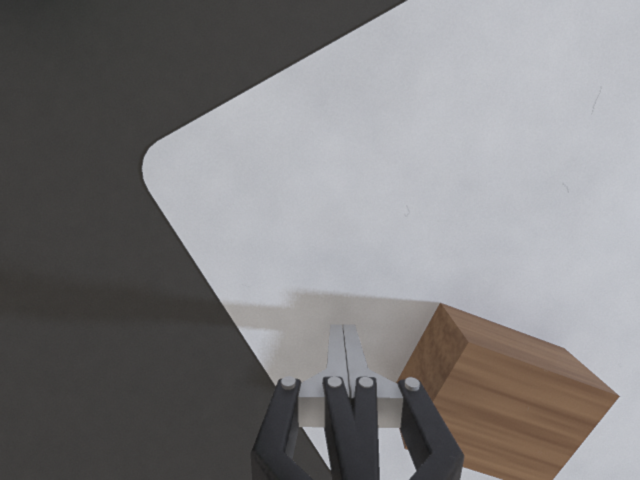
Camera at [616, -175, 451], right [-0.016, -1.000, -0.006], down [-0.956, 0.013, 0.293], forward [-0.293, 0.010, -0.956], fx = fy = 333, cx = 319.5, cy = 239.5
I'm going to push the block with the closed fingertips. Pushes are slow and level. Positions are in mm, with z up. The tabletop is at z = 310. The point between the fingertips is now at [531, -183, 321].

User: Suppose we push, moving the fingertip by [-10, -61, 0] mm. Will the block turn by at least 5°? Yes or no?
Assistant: Yes
